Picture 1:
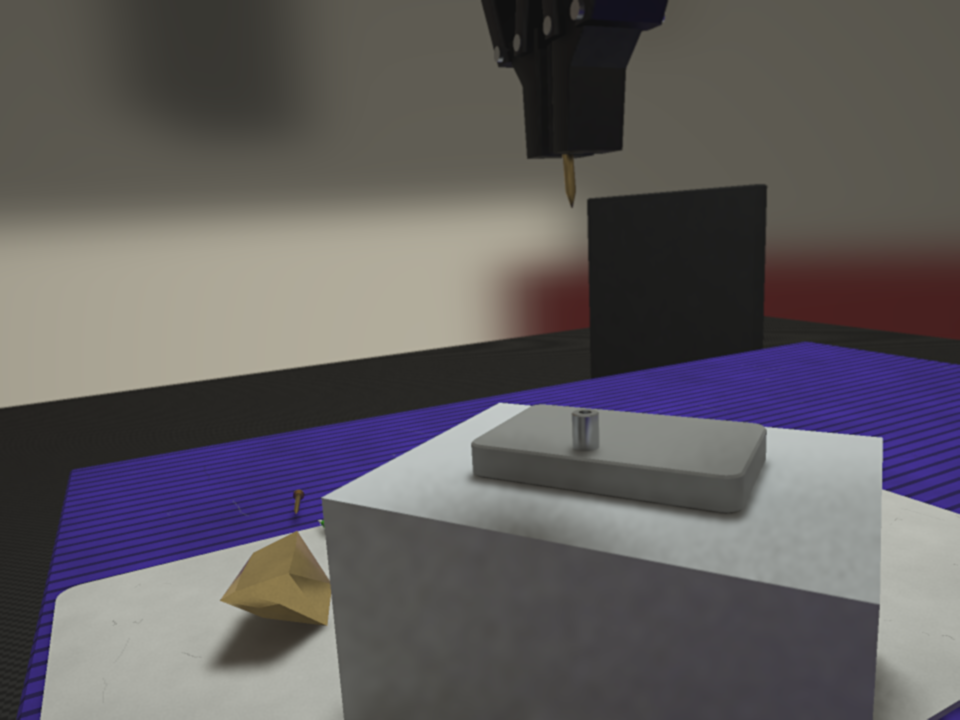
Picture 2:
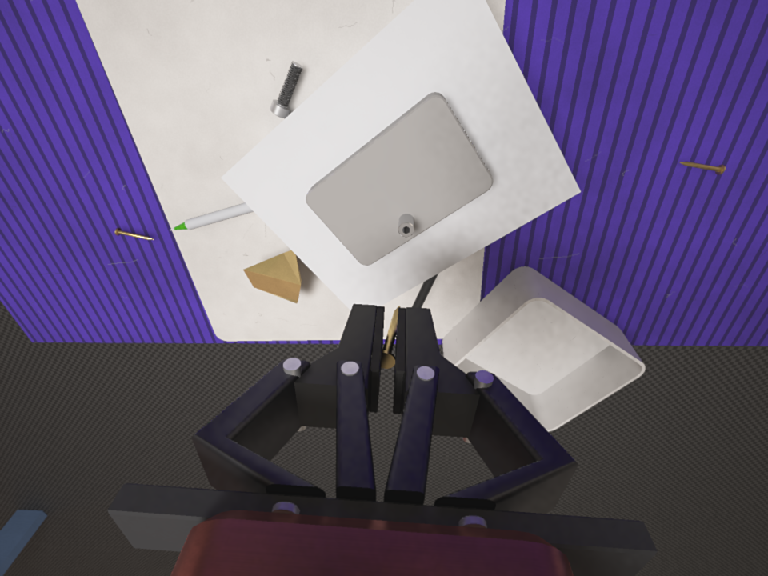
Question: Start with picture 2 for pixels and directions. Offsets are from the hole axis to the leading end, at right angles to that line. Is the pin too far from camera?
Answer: Yes
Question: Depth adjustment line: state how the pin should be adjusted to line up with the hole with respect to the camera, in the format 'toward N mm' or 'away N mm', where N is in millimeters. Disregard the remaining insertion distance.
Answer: toward 1.9 mm
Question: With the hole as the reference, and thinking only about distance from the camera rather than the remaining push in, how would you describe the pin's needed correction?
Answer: Closer to the camera
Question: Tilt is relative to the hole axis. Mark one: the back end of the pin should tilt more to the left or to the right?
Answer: right
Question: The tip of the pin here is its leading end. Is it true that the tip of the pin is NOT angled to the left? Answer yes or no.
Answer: yes
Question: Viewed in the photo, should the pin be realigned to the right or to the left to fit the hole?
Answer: Right
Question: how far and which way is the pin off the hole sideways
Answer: 1.5 mm left
